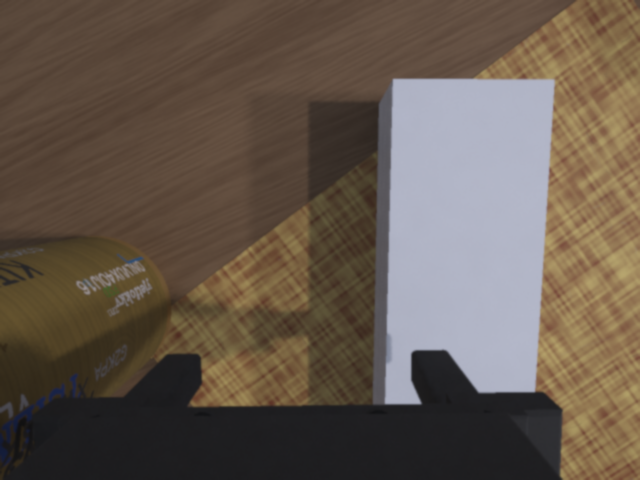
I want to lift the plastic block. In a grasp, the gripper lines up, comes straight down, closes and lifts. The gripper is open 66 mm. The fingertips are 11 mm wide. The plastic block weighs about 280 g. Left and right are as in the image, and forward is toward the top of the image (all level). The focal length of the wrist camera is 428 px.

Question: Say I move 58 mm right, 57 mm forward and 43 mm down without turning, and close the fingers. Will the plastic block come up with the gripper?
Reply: Yes.

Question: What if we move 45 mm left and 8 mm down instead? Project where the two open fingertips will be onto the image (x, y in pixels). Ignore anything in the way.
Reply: (75, 359) and (270, 356)

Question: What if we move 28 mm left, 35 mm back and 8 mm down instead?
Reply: (130, 457) and (321, 455)

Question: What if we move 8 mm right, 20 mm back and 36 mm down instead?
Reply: (249, 381) and (412, 379)

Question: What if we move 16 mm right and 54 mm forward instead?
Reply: (248, 197) and (467, 192)

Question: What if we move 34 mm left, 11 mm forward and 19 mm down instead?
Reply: (123, 318) and (306, 315)
